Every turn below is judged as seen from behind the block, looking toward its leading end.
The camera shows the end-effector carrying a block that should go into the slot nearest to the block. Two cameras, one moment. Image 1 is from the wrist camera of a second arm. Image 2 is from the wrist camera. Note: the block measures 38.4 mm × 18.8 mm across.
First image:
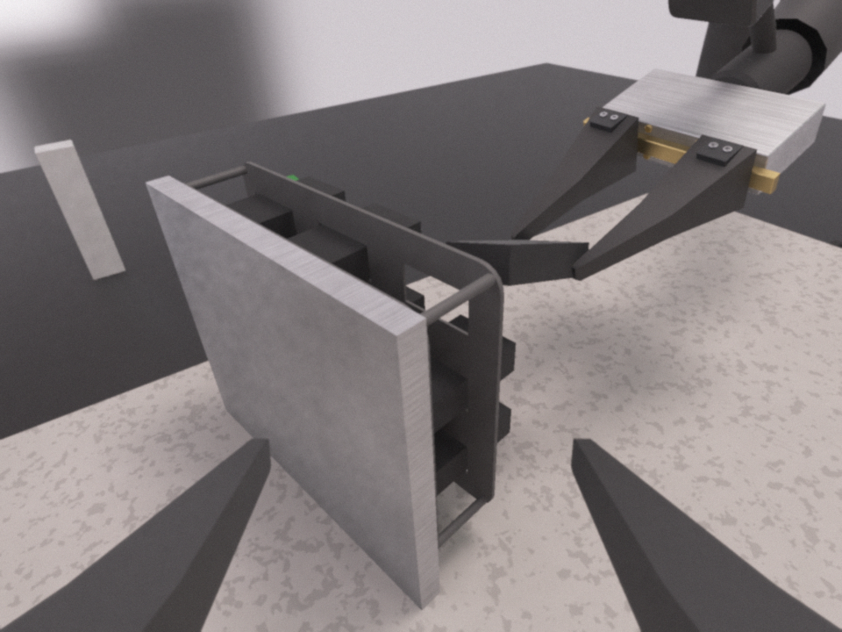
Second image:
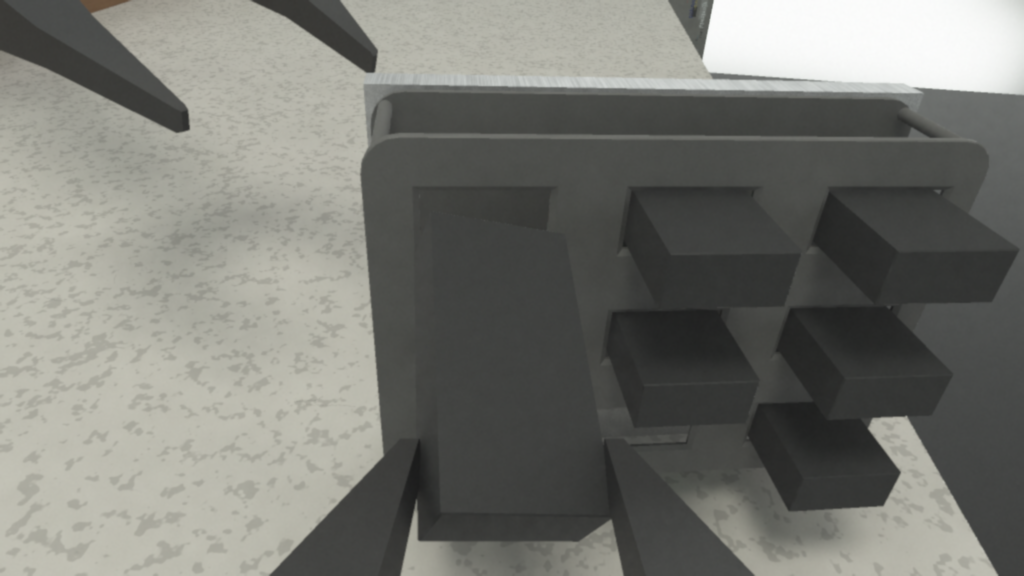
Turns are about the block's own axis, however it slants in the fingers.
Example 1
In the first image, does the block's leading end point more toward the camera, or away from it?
toward

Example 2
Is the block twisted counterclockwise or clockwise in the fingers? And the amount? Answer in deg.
20° clockwise

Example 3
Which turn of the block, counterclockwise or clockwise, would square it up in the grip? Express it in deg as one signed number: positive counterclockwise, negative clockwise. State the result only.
20
